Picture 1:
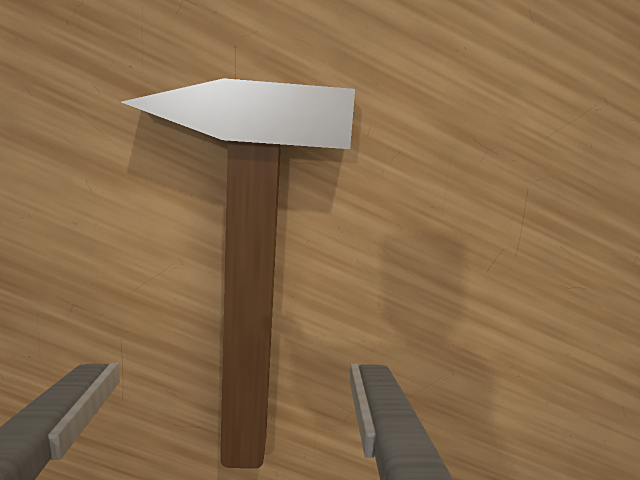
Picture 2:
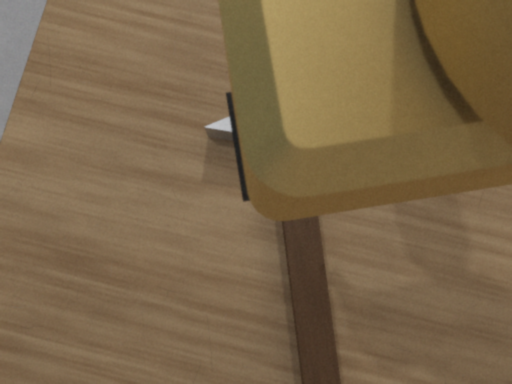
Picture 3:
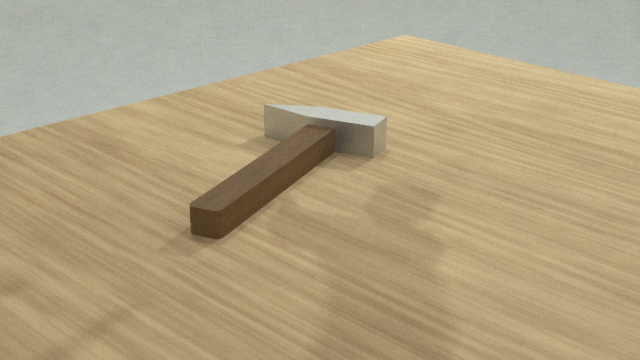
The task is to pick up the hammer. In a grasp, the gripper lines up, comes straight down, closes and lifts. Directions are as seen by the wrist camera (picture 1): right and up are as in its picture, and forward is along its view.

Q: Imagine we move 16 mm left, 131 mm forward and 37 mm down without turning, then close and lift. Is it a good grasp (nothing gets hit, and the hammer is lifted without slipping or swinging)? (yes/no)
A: no
